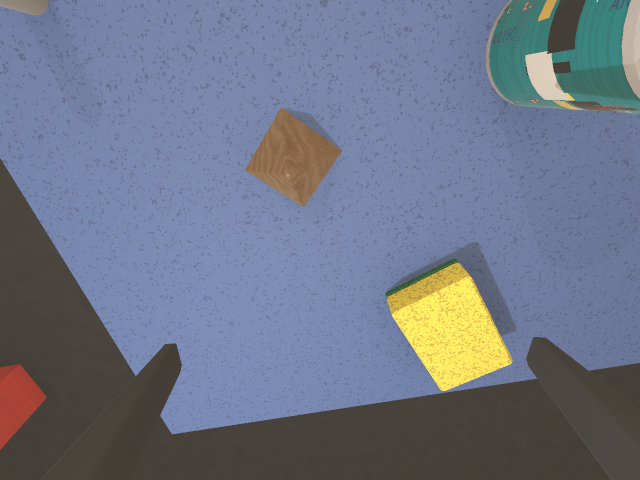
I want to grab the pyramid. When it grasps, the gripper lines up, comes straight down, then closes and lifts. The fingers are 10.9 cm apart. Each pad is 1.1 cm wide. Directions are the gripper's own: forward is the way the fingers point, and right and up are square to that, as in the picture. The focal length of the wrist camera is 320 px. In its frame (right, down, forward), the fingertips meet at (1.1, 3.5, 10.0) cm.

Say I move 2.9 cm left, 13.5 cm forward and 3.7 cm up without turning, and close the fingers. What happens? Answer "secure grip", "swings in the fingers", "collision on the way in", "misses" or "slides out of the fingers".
slides out of the fingers

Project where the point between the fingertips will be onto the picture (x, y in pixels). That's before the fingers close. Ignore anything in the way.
(290, 154)

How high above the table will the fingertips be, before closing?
3.1 cm

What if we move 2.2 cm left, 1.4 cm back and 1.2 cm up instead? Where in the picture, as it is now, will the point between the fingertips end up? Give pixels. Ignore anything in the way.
(276, 356)

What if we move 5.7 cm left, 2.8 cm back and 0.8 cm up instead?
(111, 420)
